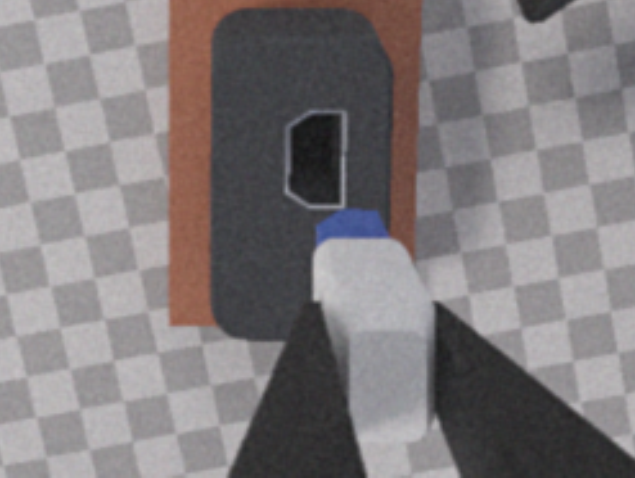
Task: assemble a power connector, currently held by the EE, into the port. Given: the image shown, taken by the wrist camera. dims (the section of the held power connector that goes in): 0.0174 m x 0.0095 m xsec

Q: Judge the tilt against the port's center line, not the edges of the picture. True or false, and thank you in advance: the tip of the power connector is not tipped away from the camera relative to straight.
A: False
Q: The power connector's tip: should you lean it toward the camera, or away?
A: toward
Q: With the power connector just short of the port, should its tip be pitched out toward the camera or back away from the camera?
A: Out toward the camera
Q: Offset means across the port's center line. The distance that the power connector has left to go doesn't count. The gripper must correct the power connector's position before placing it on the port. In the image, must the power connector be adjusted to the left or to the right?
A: To the left
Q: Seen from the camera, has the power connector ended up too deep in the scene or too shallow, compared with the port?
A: Too deep
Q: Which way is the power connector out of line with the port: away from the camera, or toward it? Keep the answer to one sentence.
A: It is out of line away from the camera.
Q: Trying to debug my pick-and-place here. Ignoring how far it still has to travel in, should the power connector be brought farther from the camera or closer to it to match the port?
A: Closer
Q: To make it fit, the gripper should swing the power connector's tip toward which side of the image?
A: Right
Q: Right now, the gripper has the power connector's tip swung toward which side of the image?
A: Left
